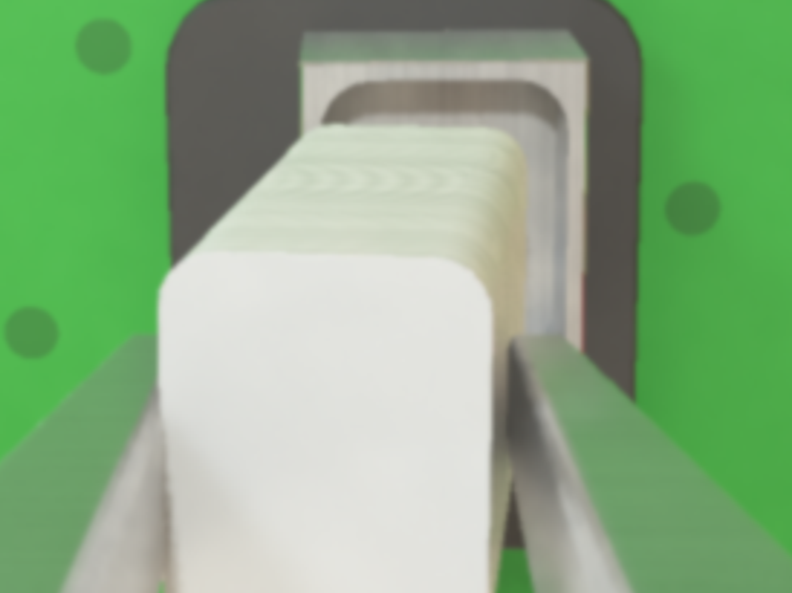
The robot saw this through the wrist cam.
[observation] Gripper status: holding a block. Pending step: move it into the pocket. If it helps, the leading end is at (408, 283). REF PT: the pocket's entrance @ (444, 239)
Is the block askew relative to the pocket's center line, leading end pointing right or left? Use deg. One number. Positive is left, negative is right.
-7
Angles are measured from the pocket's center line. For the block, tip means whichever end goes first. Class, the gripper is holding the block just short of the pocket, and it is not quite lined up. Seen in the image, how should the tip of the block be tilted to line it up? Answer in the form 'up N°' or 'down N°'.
up 3°
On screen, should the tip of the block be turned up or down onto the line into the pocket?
up
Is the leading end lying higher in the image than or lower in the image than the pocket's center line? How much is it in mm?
Higher, 1 mm
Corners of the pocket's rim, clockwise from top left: (318, 80), (569, 78), (564, 391), (322, 394)
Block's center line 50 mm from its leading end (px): (355, 402)
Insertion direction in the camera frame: [0.00, -0.24, 0.97]
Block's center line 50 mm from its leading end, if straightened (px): (424, 430)
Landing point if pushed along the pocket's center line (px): (402, 235)
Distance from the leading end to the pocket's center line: 5 mm
